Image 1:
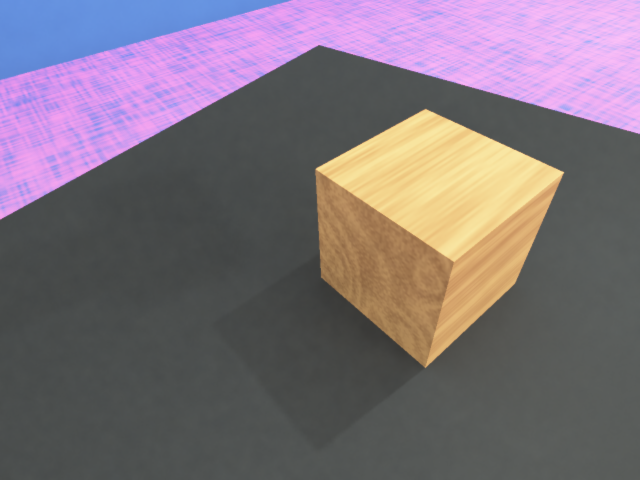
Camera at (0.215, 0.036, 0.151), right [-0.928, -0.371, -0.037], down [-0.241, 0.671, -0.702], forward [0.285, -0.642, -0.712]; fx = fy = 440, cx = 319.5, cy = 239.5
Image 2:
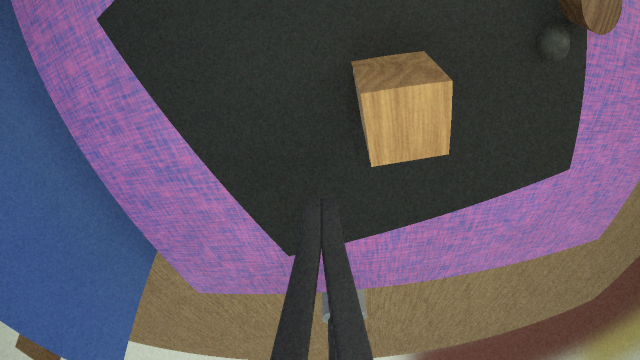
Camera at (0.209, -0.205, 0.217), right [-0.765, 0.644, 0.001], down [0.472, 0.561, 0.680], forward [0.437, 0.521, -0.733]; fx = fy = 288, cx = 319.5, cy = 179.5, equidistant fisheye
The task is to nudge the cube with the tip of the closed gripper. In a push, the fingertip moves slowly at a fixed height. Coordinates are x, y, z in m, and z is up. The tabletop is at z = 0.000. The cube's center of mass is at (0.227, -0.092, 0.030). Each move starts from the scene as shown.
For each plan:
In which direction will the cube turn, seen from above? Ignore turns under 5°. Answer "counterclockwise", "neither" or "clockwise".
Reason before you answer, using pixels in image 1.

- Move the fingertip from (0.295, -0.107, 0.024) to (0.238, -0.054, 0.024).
Center of mass: (425, 232)
Path: (285, 185) to (367, 306)
Looking along the push, its line passes 0.035 m right of the center of mass.
Pushing on the right turns it counterclockwise.
Answer: counterclockwise

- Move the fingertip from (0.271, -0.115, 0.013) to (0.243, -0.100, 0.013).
Center of mass: (425, 232)
Path: (339, 203) to (387, 237)
The line of the push goes through the center of mass.
That leaves almost no lever to turn it.
Answer: neither

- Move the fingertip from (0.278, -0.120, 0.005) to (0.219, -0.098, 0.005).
Center of mass: (425, 232)
Path: (329, 204) to (438, 267)
Looking along the push, its line passes 0.008 m left of the center of mass.
Pushing on the left turns it clockwise.
Answer: clockwise

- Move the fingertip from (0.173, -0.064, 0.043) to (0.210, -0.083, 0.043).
Center of mass: (425, 232)
Path: (594, 305) to (472, 231)
The line of the push goes through the center of mass.
That leaves almost no lever to turn it.
Answer: neither

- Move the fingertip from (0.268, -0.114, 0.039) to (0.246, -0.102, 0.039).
Center of mass: (425, 232)
Path: (343, 160) to (386, 187)
The line of the push goes through the center of mass.
That leaves almost no lever to turn it.
Answer: neither
